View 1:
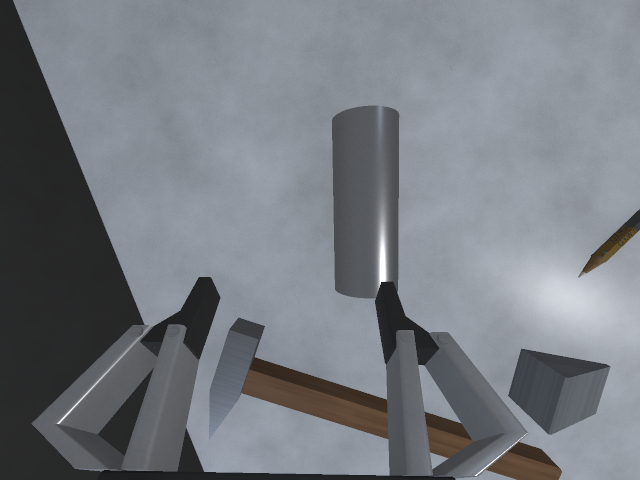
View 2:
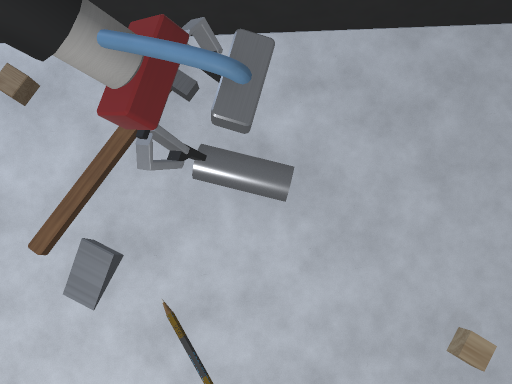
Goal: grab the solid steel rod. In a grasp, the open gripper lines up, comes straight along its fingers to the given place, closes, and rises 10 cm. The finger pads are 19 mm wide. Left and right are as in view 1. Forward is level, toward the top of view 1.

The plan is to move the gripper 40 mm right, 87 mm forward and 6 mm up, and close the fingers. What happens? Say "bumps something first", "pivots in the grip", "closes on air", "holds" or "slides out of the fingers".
closes on air

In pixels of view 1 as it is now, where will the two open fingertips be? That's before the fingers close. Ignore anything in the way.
(290, 106) and (471, 111)

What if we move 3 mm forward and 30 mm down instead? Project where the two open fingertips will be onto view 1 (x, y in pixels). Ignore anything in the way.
(235, 269) and (366, 273)

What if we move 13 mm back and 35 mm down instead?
(238, 291) and (365, 294)

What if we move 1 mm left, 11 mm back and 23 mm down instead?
(230, 294) and (367, 298)

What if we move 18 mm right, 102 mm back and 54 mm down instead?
(273, 398) and (382, 401)
